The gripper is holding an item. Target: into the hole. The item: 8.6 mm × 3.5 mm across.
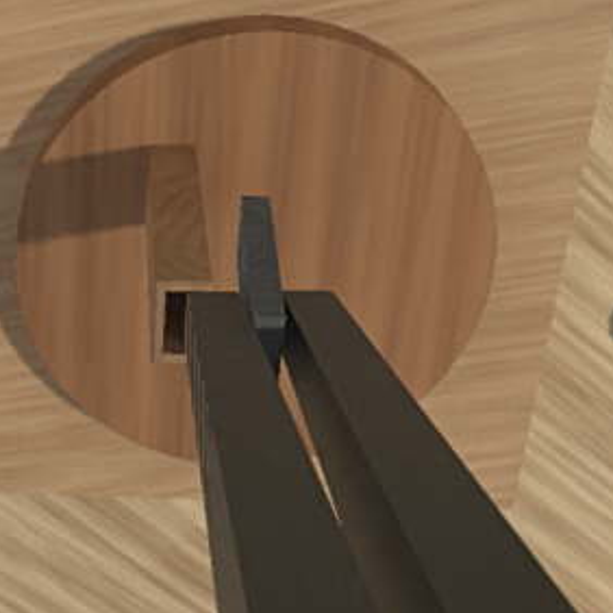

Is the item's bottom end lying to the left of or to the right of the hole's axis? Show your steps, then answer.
Tip at [252, 226], hole at [180, 323]
Gap along the axis ≈ 6.0 mm
Pushed straight in, it lands at [249, 208]
Its miss has a component of 82.5 px to the right
Scale that way ≈ 7.52 px/mm
Offset = 82.5 / 7.52 = 11.0 mm
=> right
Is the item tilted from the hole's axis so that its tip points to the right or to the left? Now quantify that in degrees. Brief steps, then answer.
Tip at [252, 226]
30 mm back along its center line: [263, 335]
If it were straight, that would be at [274, 335]
The difference has a component of 10.4 px to the left
At about 9.31 px/mm, that's 10.4 / 9.31 = 1.1 mm
Its rear end leans asin(1.1 / 30) = 2° that way, so its tip points to the right
=> right, 2°
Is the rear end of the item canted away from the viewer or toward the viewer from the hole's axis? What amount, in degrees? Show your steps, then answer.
If it were straight, the item would be seen about 24° from end-on
It's seen about 23° from end-on
Its rear end leans 24 - 23 = 1° toward the viewer, so its tip points away from the viewer
=> toward, 1°
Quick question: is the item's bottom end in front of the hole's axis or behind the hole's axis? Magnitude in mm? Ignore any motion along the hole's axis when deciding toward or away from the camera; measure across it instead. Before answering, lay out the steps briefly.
Tip at [252, 226], hole at [180, 323]
Gap along the axis ≈ 6.0 mm
Pushed straight in, it lands at [249, 208]
Its miss has a component of 105.2 px toward the viewer
Scale that way ≈ 6.72 px/mm
Offset = 105.2 / 6.72 = 15.7 mm
=> in front, 15.7 mm
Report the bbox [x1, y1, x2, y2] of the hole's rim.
[162, 291, 200, 355]
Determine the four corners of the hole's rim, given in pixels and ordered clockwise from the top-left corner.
[165, 291], [200, 292], [196, 355], [162, 354]
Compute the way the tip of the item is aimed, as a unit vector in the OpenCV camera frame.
[0.11, -0.50, 0.86]
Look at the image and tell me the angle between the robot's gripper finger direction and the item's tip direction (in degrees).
7°
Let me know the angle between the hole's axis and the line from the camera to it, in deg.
27°
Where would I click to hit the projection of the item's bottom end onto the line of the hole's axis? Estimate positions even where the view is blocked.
[182, 344]
